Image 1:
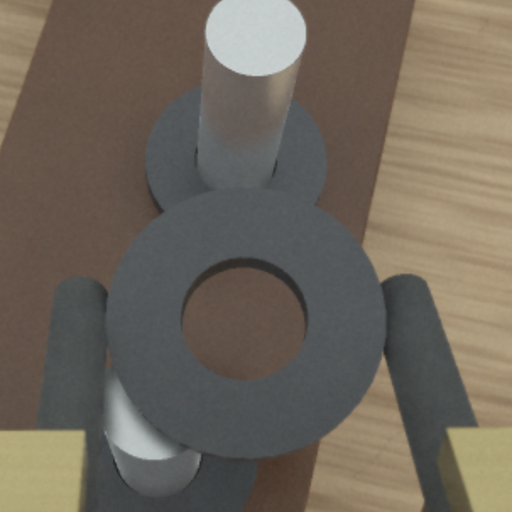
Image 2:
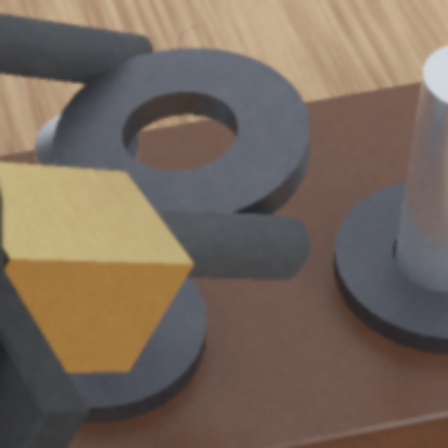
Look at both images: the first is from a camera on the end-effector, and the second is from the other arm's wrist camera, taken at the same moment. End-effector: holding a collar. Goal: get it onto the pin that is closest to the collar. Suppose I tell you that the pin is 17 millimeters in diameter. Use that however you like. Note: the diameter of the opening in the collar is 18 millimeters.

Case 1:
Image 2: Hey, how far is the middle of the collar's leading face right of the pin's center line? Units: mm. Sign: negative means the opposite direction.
+15.3

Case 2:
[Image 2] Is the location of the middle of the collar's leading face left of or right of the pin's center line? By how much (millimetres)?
Right, 15.3 mm

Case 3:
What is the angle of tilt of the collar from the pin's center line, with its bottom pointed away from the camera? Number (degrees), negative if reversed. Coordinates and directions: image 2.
-2

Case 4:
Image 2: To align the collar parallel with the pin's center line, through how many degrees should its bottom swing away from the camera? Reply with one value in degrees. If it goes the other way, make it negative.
+2

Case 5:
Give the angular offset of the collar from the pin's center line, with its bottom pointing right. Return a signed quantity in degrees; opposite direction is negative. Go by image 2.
+5

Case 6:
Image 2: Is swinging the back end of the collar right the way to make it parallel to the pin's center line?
Yes

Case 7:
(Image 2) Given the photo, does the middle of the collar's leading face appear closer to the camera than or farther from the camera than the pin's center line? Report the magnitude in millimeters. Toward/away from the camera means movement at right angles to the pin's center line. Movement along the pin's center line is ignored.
Closer, 7.2 mm

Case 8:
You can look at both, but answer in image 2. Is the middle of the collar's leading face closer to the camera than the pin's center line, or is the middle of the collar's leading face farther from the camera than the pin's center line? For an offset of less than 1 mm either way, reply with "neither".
Closer
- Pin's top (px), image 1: [154, 402]
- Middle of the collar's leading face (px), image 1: [243, 326]
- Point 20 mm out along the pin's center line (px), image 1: [152, 369]
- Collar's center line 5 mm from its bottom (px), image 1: [244, 318]
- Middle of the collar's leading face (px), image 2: [182, 154]
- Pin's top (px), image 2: [86, 144]
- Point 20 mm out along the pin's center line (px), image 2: [79, 51]
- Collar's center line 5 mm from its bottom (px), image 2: [179, 130]
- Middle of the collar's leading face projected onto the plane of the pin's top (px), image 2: [182, 172]
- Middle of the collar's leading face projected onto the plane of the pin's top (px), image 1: [241, 334]
